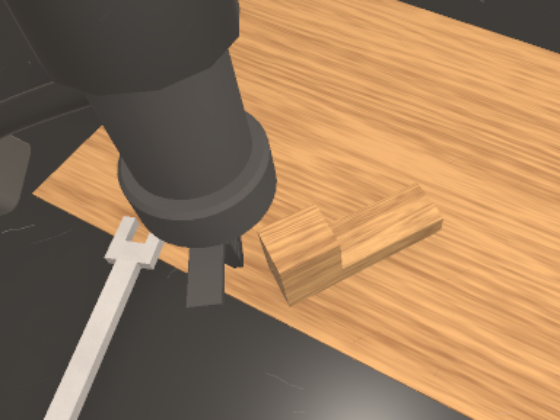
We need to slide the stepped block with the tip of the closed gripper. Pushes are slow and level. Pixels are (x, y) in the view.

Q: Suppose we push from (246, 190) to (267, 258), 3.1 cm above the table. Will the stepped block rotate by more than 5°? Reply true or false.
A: true
